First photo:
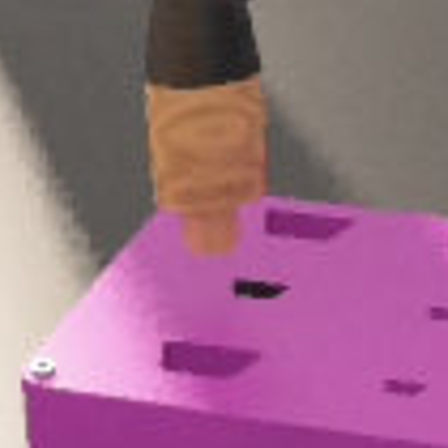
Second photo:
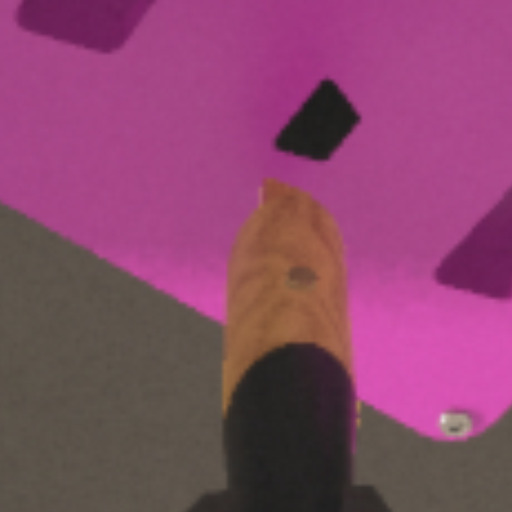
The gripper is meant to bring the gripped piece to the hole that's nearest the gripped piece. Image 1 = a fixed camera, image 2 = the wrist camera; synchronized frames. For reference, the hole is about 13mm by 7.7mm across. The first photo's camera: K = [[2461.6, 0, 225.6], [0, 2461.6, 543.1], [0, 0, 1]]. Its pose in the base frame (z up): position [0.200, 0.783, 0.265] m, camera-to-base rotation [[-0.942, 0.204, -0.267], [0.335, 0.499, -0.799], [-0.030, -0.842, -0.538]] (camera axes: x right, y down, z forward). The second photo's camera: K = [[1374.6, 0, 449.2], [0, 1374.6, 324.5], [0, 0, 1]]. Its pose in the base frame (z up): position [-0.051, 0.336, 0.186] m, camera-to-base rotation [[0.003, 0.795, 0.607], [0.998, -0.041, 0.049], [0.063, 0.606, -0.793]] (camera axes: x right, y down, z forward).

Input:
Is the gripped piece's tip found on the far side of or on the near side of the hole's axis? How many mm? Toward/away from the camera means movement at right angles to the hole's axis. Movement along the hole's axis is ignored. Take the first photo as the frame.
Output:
far side, 2.3 mm
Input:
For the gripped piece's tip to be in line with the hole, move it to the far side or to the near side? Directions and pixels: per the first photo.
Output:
near side
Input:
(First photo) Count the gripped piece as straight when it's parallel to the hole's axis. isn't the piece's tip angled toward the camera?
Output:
no
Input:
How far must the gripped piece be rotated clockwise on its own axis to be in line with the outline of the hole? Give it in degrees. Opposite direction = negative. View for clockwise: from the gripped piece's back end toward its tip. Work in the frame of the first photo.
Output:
27.8
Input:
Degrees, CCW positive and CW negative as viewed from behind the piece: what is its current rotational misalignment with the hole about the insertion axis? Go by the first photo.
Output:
27.8°
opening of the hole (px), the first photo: (256, 289)
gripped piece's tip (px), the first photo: (213, 246)
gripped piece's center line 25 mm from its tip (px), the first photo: (206, 142)
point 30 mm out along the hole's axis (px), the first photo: (253, 162)
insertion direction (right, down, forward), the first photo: [0.03, 0.84, 0.54]
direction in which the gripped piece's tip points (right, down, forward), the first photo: [0.05, 0.81, 0.58]
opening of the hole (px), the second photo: (320, 126)
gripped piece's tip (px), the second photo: (284, 215)
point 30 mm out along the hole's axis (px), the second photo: (317, 251)
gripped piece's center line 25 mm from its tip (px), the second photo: (287, 336)
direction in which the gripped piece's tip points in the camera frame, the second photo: [-0.11, -0.63, 0.77]
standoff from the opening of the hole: 9.5 mm
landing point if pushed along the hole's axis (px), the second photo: (286, 178)
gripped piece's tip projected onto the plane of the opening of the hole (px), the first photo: (214, 286)
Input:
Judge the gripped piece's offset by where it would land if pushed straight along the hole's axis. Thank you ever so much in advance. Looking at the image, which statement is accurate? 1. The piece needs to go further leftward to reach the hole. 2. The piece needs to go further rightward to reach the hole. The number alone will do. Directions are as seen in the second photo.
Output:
2
